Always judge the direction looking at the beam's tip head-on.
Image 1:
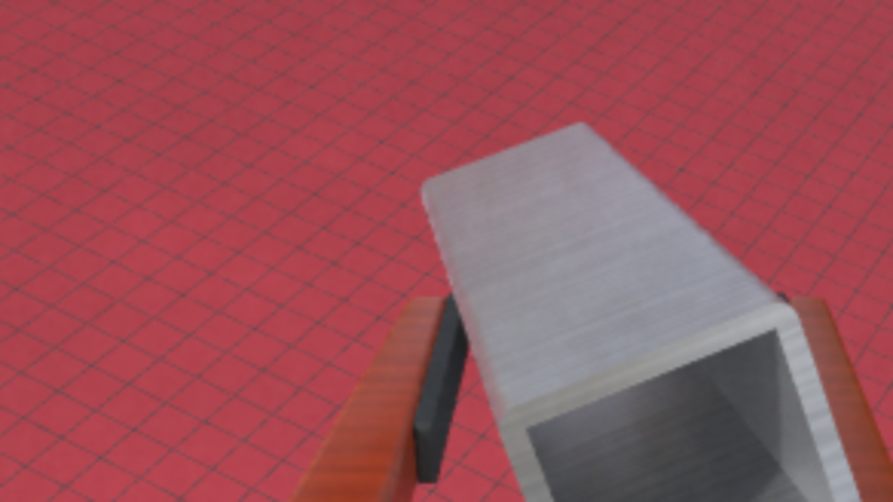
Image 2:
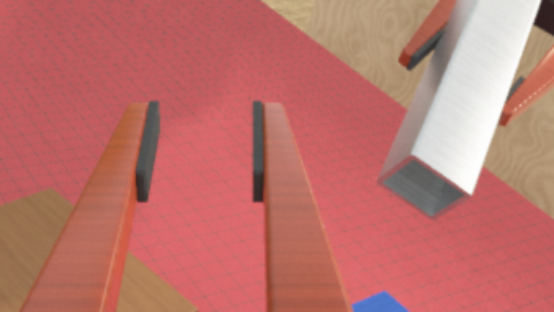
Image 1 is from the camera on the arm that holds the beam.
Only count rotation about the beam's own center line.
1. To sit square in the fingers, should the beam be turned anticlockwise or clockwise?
anticlockwise
